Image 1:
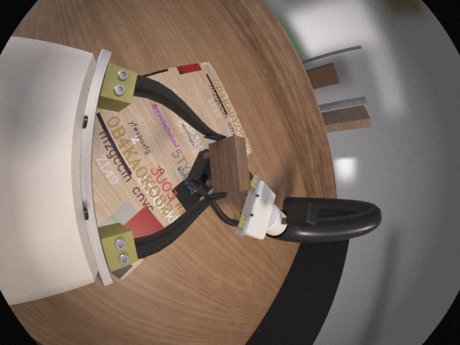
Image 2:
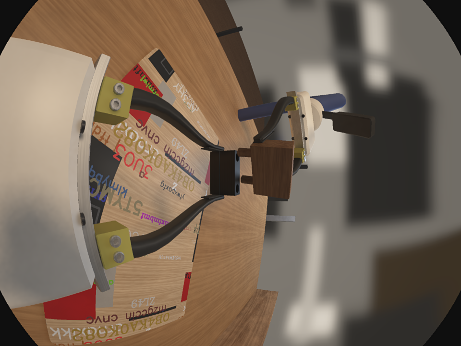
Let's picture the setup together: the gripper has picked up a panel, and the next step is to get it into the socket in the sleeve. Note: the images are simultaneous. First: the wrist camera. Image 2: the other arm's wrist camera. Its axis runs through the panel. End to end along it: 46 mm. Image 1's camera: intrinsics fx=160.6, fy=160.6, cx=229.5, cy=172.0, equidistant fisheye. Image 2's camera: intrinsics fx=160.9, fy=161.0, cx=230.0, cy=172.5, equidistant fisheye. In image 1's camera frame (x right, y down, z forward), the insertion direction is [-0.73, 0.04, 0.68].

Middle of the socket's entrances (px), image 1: (209, 166)
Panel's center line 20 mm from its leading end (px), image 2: (261, 168)
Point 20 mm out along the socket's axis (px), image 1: (222, 165)
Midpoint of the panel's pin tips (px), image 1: (206, 170)
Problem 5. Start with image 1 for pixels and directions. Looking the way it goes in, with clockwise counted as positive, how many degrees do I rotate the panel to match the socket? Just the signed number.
+31
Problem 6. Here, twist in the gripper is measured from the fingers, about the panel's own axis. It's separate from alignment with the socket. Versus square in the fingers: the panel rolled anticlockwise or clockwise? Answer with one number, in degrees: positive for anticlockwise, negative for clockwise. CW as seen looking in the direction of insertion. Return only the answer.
0
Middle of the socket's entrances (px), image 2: (237, 172)
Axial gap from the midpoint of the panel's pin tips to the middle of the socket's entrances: 2 mm
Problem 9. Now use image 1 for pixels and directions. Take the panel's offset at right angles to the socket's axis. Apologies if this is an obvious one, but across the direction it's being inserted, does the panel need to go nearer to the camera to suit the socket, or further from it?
further
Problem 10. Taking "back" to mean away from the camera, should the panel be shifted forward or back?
back
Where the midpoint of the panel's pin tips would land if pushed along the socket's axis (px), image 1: (205, 170)
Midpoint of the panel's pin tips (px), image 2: (240, 166)
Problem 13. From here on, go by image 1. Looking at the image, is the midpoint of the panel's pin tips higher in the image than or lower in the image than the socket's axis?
Lower
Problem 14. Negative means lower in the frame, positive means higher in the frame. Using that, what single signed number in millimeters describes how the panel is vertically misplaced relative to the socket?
-3 mm
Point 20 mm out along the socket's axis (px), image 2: (259, 172)
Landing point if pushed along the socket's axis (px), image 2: (238, 166)
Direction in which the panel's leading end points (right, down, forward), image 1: [-0.77, 0.12, 0.63]
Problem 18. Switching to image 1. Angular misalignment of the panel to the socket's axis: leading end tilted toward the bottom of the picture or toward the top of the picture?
Down
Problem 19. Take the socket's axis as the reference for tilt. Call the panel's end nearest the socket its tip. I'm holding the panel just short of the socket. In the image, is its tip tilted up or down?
Down
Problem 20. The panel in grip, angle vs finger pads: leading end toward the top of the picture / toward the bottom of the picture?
Down
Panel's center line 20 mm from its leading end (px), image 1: (220, 167)
